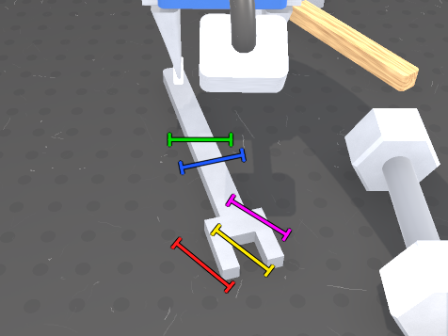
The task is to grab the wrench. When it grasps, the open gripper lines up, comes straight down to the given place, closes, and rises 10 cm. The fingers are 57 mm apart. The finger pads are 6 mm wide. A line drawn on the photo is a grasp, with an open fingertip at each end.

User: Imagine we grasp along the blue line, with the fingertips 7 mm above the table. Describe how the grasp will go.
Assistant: It's held firmly, and lifts cleanly.
